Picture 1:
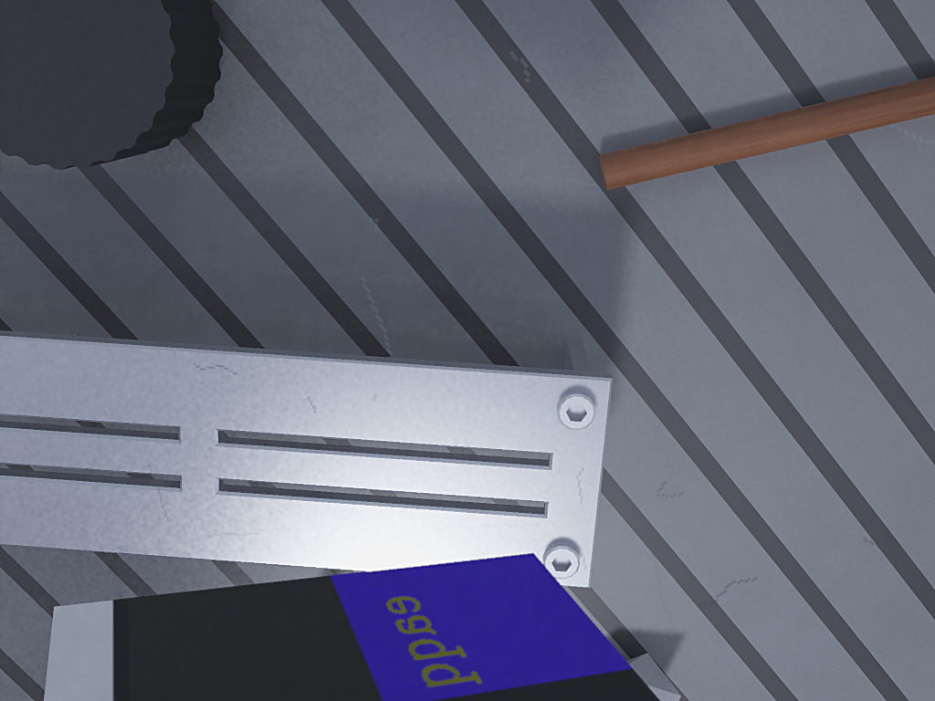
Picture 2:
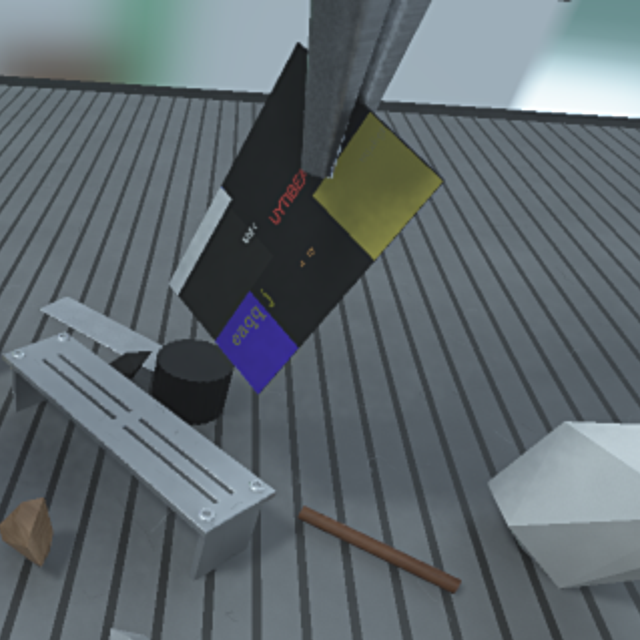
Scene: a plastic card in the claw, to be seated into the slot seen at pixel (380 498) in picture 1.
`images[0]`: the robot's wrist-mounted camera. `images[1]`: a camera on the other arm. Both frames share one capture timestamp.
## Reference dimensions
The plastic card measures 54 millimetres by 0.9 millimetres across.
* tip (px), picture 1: (313, 580)
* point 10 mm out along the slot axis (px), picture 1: (373, 525)
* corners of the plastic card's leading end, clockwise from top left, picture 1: (68, 603), (522, 553), (521, 559), (69, 611)
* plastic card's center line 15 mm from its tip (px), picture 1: (341, 652)
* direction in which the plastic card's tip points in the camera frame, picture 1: [-0.33, -0.27, 0.91]
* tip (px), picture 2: (212, 337)
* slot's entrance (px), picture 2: (167, 461)
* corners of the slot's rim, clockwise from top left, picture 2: (122, 427), (126, 425), (218, 500), (214, 502)
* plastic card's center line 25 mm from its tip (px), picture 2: (246, 287)
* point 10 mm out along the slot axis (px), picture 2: (171, 442)
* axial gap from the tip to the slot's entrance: 51.9 mm
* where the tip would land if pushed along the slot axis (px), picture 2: (189, 446)
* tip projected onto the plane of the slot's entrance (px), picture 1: (372, 419)
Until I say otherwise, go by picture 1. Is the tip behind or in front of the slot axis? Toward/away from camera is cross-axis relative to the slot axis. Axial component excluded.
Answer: in front
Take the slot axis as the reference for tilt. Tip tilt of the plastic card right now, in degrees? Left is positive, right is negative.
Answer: +20°
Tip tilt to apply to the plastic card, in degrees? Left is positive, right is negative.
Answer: -20°
